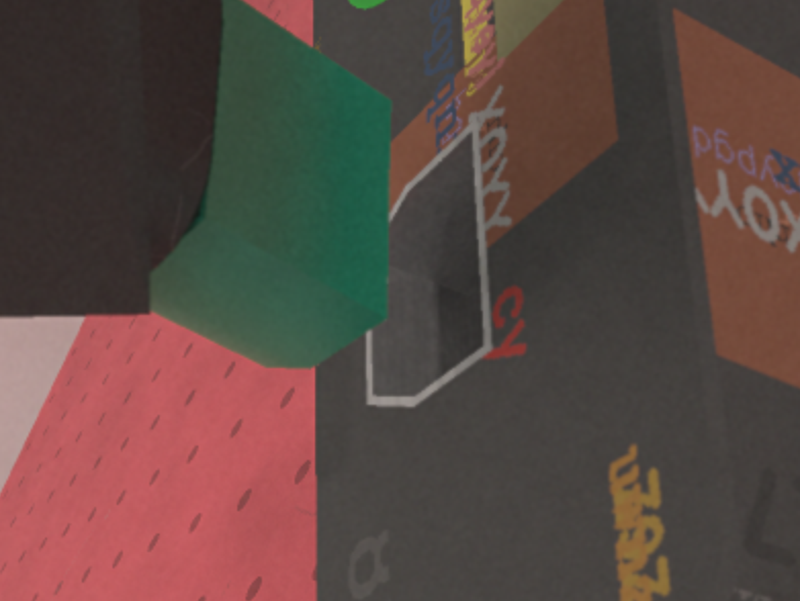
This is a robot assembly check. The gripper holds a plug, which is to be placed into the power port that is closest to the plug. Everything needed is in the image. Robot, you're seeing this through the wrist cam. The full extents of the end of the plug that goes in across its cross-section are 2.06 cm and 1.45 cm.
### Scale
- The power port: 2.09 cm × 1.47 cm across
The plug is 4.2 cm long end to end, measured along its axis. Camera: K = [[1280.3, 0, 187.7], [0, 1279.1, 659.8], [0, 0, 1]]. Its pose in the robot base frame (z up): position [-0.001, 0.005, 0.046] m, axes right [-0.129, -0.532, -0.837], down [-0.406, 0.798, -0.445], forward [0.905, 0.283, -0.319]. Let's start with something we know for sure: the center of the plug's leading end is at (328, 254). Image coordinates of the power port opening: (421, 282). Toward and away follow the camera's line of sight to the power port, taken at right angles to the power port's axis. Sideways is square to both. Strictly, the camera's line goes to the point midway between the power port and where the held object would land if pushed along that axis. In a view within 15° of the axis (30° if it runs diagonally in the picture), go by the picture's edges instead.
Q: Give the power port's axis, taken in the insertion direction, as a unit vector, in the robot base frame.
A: [0.21, -0.20, -0.96]
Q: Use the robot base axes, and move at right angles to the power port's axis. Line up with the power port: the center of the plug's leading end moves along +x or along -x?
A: +x
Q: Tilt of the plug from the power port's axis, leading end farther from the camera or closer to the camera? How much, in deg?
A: 3.7° farther
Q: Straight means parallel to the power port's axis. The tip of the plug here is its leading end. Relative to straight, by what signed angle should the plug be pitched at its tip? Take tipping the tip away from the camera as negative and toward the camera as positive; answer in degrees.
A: +3.7°
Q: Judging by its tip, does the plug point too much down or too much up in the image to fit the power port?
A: down
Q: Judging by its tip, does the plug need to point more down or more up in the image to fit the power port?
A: up
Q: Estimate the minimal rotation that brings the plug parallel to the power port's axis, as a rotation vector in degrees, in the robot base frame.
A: [-7, 3, -2]
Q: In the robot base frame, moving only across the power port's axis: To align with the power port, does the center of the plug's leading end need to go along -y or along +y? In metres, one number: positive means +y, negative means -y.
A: -0.0003
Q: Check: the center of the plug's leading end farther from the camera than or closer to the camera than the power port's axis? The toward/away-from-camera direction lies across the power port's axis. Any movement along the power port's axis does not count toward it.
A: closer
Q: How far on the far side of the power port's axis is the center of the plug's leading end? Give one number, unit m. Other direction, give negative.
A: -0.0024
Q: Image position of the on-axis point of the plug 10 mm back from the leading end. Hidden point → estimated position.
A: (230, 198)
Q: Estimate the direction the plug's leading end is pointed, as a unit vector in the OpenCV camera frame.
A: [0.81, 0.26, 0.52]
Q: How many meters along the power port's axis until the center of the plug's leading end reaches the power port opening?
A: 0.0105 m
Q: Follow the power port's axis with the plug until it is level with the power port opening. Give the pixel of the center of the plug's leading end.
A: (433, 293)
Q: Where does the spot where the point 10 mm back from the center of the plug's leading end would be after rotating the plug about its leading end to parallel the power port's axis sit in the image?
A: (220, 213)
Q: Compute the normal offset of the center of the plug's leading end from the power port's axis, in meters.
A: 0.0024
